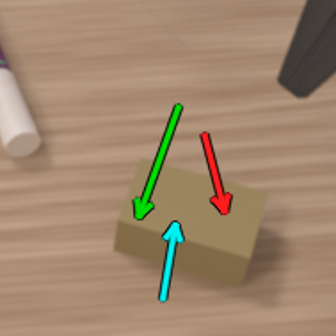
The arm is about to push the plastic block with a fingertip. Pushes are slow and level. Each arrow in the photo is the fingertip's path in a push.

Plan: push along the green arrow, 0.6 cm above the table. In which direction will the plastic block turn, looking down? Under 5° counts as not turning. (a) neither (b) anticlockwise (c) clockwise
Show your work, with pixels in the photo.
The push goes from (178, 106) to (139, 216).
In the photo, it goes mostly down.
The center of mass is at (189, 221). Projected to the push's height, it's at (188, 228).
The push's line passes left of the center of mass.
Pushing down, left of the center of mass, turns it counterclockwise.
Answer: b
